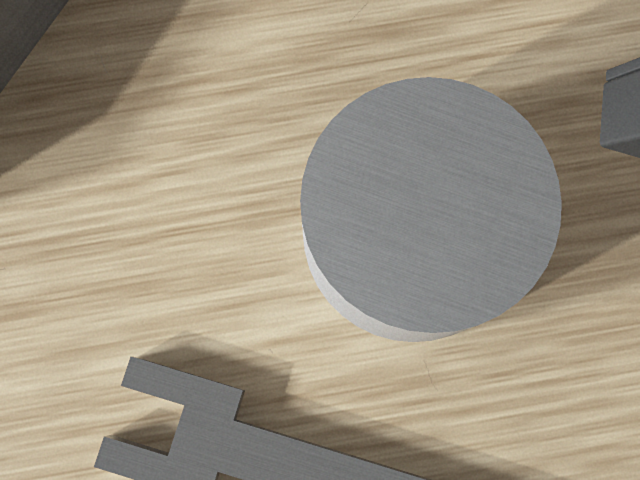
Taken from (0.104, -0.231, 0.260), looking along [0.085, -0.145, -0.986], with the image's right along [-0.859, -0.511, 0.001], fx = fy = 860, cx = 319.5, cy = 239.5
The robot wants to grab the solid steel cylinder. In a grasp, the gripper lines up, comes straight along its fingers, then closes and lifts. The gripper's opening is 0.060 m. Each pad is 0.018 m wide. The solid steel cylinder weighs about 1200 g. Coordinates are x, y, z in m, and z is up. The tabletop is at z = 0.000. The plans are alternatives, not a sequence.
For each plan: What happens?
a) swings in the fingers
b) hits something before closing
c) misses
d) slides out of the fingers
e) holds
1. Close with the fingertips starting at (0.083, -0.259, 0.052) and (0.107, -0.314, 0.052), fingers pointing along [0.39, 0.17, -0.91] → c
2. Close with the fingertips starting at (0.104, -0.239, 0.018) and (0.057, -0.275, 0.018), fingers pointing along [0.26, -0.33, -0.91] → d
